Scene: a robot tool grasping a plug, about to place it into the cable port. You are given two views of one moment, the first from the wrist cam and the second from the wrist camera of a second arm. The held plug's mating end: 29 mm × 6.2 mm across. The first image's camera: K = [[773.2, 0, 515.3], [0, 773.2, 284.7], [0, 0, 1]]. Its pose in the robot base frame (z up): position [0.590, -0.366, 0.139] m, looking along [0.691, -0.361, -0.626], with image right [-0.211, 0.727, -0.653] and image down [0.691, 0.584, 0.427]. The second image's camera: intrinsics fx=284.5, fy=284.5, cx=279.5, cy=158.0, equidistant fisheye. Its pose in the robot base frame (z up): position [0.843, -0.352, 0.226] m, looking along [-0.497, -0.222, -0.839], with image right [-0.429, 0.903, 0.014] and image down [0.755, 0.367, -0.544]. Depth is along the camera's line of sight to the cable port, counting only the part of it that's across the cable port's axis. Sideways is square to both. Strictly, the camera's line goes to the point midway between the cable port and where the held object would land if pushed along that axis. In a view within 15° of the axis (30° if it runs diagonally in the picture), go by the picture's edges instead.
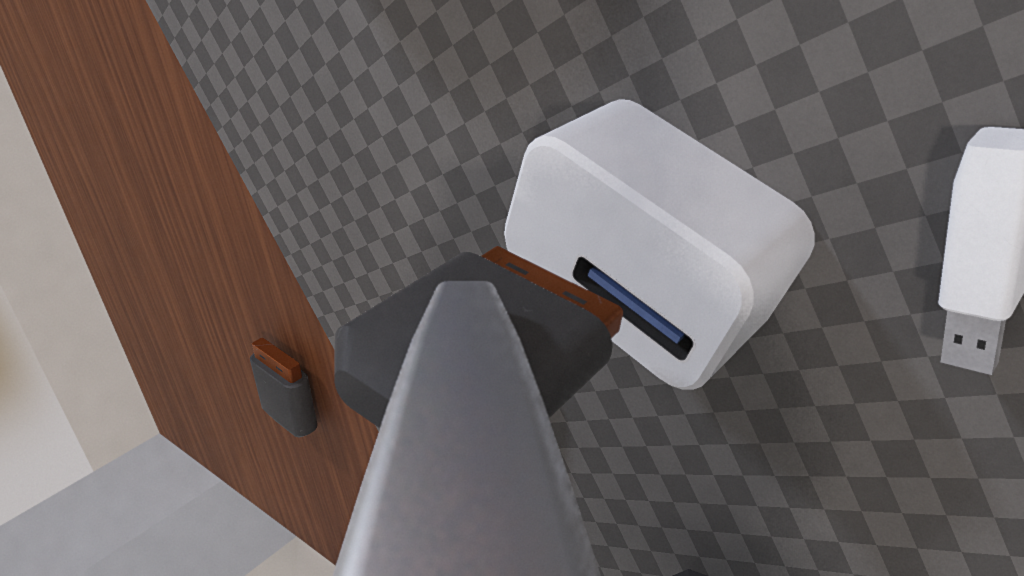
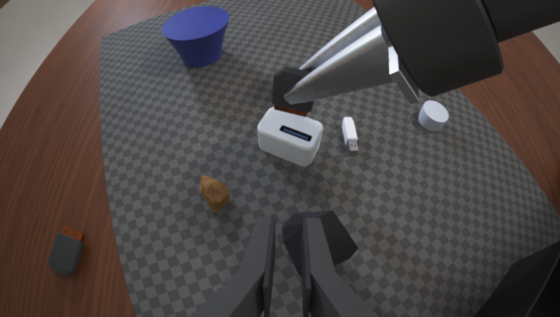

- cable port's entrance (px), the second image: (295, 133)
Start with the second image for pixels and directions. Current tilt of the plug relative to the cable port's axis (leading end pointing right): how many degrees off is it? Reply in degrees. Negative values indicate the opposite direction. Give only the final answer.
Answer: -4
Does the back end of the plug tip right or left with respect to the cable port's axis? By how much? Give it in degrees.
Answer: 4° right
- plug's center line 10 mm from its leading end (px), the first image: (523, 312)
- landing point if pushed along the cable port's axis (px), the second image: (289, 123)
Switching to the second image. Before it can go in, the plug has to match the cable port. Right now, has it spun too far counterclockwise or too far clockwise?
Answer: counterclockwise
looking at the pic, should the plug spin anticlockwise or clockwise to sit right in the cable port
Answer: clockwise
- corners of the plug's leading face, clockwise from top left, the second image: (275, 104), (307, 112), (306, 117), (273, 109)
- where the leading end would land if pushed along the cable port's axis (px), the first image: (606, 252)
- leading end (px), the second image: (290, 111)
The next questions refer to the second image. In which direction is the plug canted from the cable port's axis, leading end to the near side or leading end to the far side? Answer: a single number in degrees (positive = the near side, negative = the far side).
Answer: +1
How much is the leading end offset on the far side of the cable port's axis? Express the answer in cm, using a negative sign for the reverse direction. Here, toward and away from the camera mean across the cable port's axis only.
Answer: +1.09
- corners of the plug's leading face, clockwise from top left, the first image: (495, 243), (624, 307), (619, 334), (493, 270)
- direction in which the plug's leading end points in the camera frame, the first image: [0.60, -0.43, 0.67]
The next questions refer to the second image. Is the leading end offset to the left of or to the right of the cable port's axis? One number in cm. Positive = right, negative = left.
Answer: -0.59
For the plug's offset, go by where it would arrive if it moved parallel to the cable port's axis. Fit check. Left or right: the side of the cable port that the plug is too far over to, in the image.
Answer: Left
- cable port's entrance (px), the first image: (630, 307)
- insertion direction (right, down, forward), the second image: [-0.01, 0.54, 0.84]
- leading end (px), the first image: (555, 287)
